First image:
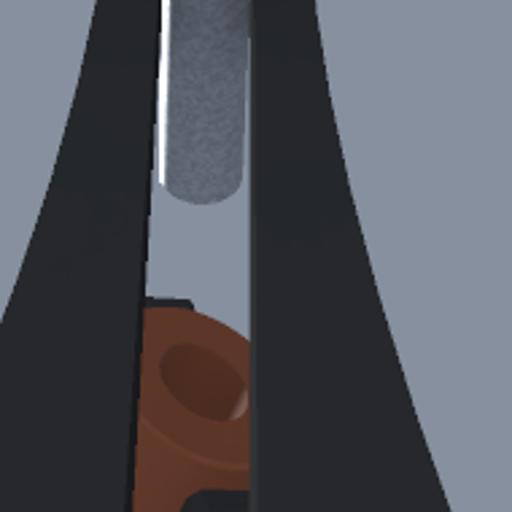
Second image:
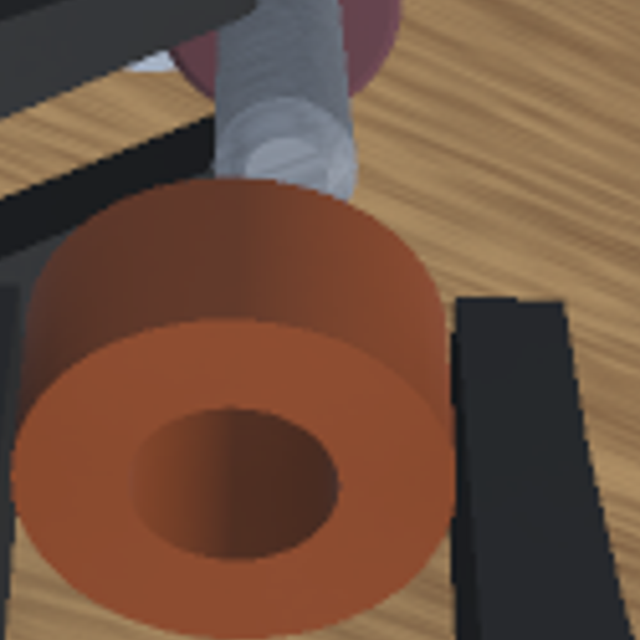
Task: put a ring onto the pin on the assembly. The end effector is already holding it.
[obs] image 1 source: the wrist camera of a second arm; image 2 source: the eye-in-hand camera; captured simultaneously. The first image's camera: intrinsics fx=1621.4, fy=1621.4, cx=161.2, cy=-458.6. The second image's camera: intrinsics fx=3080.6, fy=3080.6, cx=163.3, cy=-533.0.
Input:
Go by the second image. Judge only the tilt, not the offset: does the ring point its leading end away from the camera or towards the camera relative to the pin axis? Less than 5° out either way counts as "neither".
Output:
Towards

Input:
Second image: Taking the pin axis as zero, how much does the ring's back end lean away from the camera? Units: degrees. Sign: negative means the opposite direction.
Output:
22.9
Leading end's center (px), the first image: (204, 381)
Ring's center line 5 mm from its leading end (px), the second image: (234, 433)
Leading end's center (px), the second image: (236, 332)
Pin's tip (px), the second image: (285, 177)
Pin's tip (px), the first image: (200, 186)
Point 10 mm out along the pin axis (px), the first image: (197, 287)
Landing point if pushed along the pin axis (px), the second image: (237, 177)
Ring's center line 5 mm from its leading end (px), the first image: (179, 431)
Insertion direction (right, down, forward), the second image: [0.03, -0.10, 0.99]
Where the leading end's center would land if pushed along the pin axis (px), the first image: (209, 207)

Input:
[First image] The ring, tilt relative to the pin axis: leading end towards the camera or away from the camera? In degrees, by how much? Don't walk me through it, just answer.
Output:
9.4° away

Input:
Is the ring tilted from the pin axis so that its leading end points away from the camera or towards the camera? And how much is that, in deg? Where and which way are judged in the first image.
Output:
9.4° away

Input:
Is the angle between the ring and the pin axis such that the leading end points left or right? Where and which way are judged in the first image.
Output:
Right

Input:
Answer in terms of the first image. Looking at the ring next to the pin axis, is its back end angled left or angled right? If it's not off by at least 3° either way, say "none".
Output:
Left
